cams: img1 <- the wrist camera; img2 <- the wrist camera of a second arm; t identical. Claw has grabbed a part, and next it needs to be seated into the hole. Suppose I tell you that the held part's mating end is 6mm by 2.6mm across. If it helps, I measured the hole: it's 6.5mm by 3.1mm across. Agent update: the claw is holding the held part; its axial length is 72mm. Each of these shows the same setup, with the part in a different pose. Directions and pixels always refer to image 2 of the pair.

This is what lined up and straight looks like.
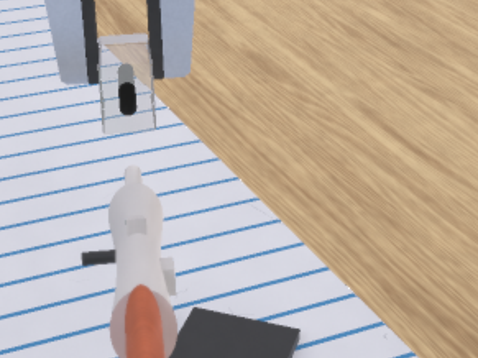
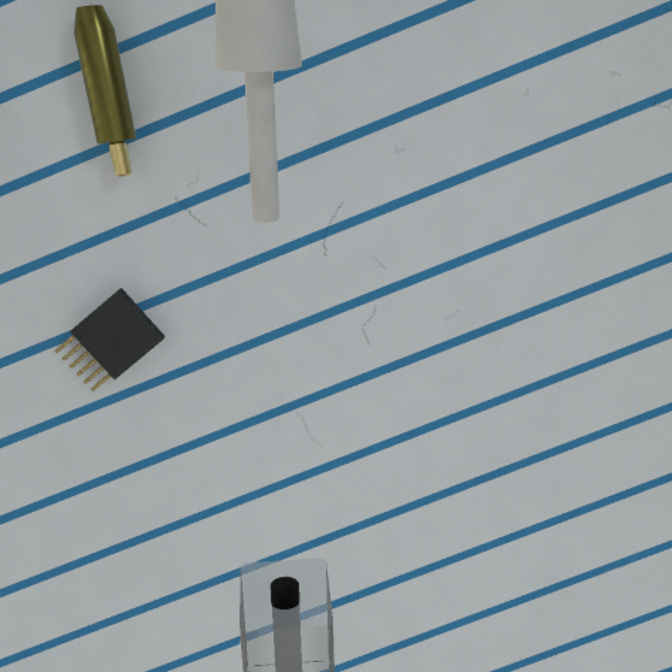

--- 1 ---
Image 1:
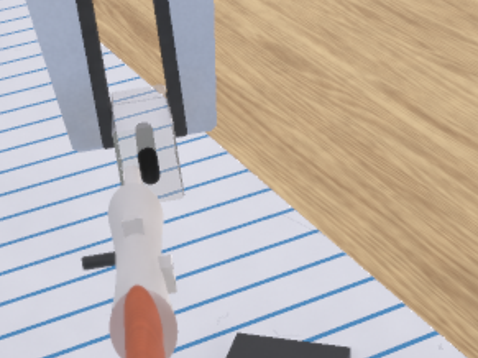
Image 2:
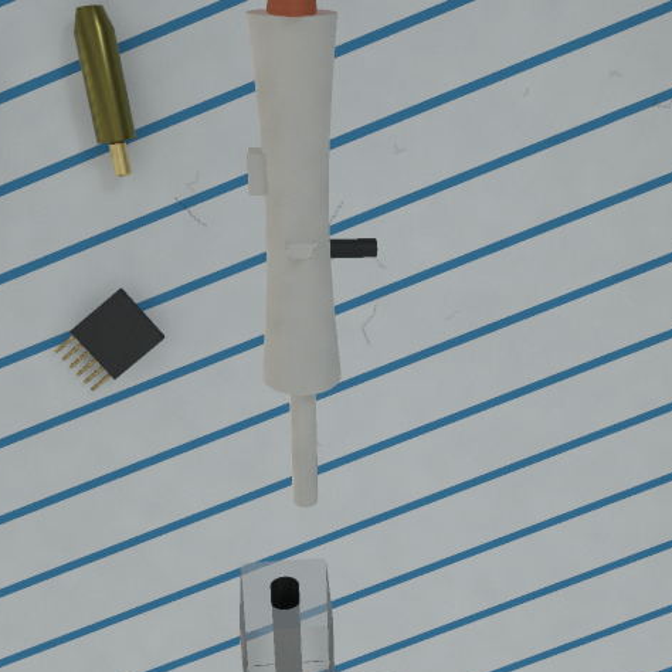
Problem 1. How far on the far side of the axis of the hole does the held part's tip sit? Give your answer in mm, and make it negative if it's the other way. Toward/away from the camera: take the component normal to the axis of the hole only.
-3.1

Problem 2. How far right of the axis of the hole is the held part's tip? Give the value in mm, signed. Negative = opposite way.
2.7

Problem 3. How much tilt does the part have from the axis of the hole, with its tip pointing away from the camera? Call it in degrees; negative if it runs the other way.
0
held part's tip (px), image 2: [305, 494]
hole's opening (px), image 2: [285, 592]
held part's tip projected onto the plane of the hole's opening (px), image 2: [309, 607]

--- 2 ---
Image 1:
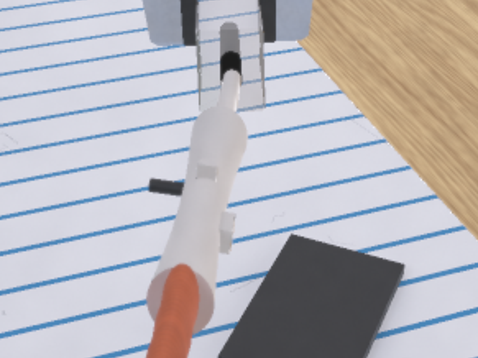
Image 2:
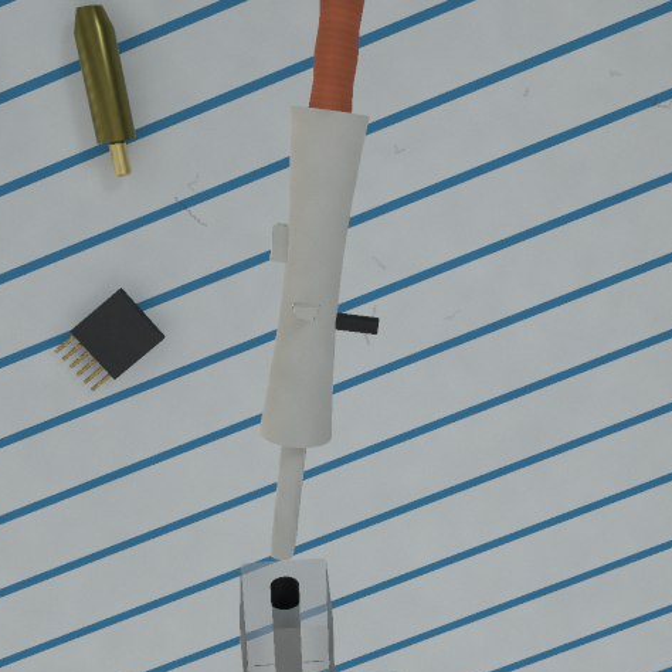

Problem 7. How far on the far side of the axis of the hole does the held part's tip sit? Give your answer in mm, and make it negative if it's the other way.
0.1

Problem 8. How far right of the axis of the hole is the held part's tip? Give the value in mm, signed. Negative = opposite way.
0.0

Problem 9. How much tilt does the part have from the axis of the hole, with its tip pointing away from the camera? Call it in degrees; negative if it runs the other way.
-9
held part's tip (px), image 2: [282, 550]
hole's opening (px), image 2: [285, 592]
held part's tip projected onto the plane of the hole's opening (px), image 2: [285, 592]

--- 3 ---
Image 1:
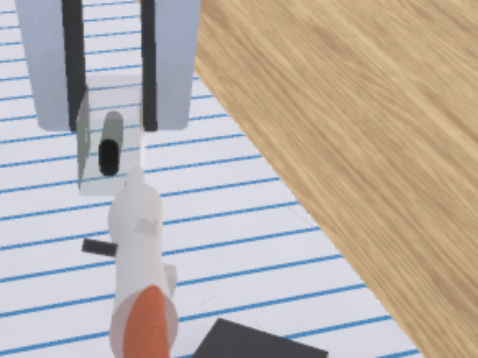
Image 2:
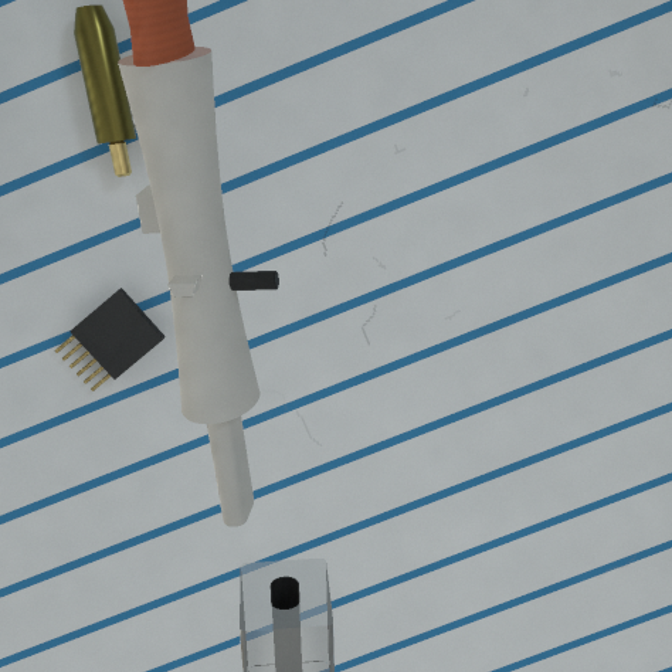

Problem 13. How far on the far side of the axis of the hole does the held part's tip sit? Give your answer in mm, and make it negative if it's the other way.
-0.3

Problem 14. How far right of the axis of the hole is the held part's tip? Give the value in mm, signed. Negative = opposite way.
-4.6

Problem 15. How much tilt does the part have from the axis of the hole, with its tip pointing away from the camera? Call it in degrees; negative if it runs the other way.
2
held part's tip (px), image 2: [239, 512]
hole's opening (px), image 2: [285, 592]
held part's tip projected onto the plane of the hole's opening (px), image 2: [245, 597]

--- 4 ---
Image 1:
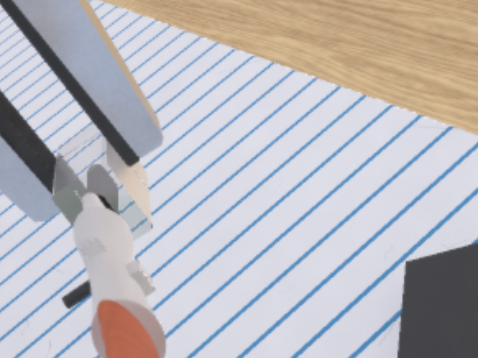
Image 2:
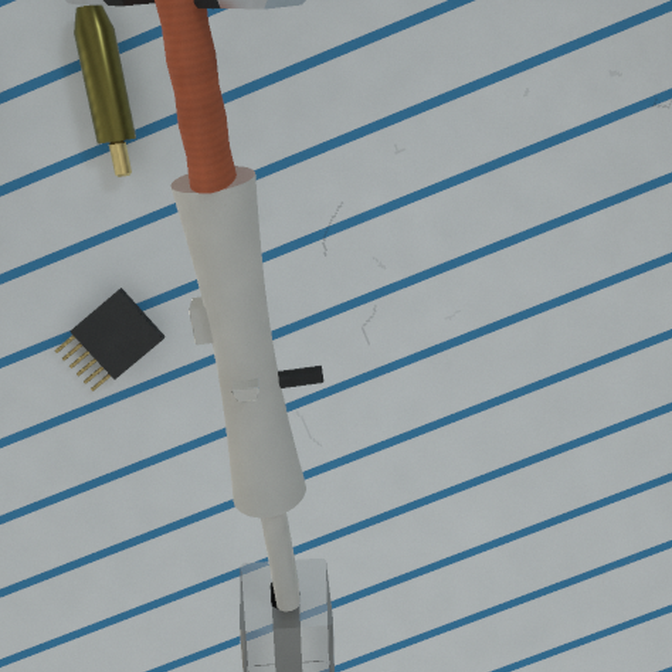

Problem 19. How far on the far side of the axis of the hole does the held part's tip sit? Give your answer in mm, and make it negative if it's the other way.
-1.2

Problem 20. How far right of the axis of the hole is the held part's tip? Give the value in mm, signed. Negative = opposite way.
0.4

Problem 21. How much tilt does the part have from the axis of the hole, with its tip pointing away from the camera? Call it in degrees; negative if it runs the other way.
0
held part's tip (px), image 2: [288, 596]
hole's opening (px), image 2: [285, 592]
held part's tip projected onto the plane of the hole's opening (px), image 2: [288, 598]
